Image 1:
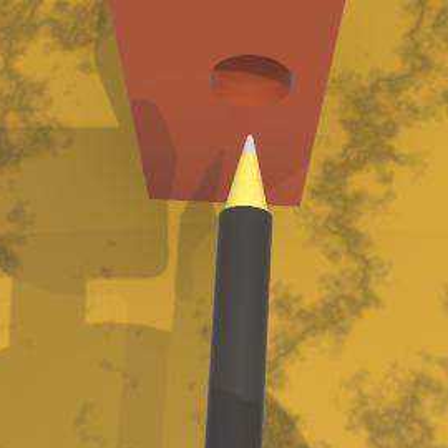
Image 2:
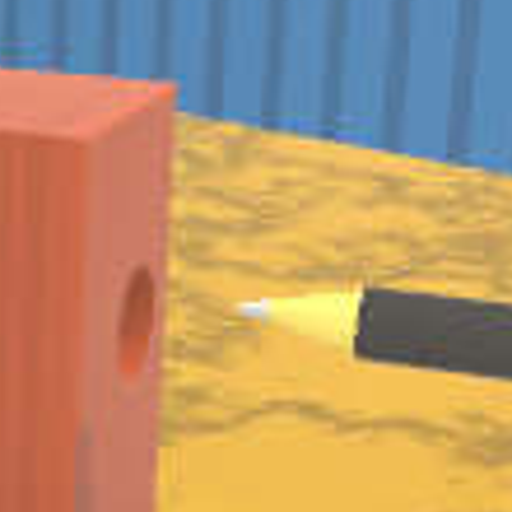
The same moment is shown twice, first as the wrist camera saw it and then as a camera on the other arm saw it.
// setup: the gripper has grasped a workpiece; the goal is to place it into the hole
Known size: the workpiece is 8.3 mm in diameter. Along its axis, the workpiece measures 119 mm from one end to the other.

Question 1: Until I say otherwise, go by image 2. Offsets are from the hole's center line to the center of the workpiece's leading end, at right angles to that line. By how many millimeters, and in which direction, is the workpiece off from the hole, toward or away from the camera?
0.8 mm toward the camera
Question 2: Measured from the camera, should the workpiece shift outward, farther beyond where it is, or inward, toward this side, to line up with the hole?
Outward
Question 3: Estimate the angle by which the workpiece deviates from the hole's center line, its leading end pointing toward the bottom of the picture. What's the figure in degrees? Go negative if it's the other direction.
0.0
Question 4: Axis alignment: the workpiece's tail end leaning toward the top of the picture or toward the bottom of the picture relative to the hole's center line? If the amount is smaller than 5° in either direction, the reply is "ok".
ok
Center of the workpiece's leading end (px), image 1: (249, 136)
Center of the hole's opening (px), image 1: (250, 82)
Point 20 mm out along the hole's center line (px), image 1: (244, 195)
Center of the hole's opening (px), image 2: (136, 323)
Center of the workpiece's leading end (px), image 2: (240, 307)
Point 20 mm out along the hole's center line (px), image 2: (309, 346)
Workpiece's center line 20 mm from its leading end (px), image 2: (421, 330)
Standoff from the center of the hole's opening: 0.0119 m
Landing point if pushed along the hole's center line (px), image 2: (138, 294)
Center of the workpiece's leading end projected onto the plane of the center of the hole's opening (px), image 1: (253, 69)
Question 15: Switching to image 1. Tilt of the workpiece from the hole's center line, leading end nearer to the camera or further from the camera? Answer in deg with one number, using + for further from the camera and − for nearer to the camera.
0.0
